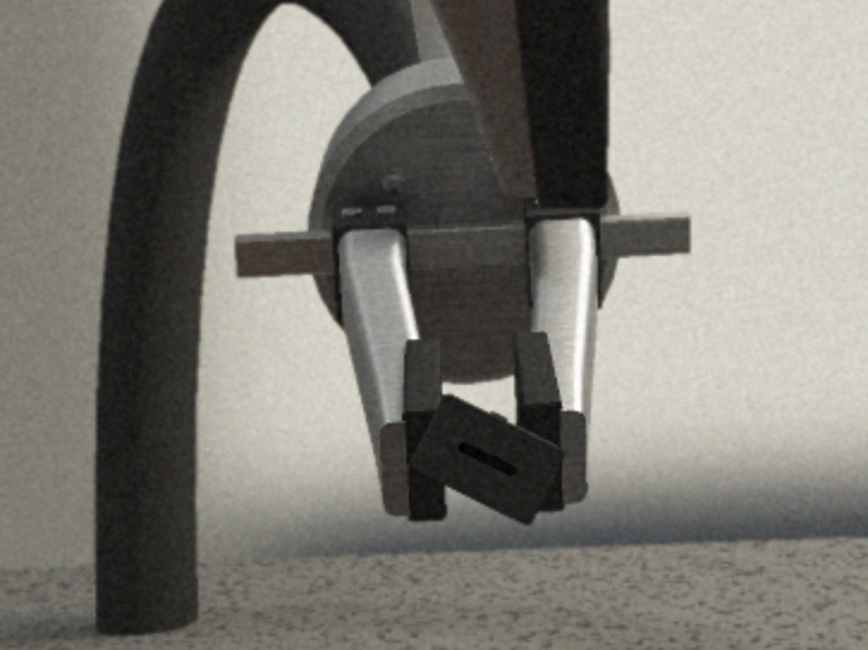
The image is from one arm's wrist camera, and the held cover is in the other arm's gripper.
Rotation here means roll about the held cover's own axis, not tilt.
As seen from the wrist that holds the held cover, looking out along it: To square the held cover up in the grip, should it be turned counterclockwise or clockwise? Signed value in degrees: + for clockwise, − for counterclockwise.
30
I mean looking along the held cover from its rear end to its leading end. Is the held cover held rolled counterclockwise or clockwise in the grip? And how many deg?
Counterclockwise, 30 degrees
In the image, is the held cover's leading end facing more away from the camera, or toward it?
Toward
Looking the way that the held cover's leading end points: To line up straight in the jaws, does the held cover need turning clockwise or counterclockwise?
Clockwise
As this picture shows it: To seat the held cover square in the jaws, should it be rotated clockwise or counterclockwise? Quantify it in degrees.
Counterclockwise, 30 degrees
